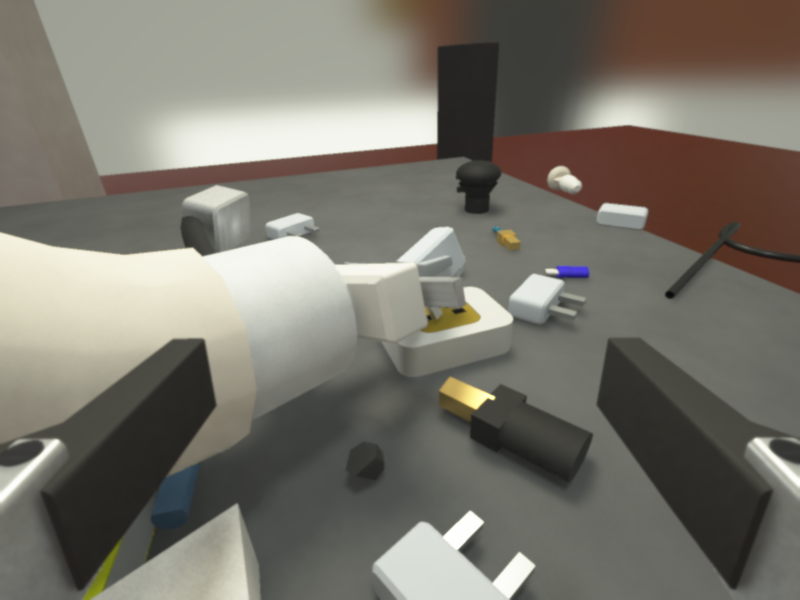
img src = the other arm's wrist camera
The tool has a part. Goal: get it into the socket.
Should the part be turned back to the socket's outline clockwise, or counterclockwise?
clockwise

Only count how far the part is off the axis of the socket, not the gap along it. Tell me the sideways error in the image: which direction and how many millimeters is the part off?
Right, 3 mm

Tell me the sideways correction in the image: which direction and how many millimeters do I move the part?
Left, 3 mm

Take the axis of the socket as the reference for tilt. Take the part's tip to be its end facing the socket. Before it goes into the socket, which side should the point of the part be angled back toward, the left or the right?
It should be angled back toward the left.

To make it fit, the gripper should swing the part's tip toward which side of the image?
Left

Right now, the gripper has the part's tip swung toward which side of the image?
Right

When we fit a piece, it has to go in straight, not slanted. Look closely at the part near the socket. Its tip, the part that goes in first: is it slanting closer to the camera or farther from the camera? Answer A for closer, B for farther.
B
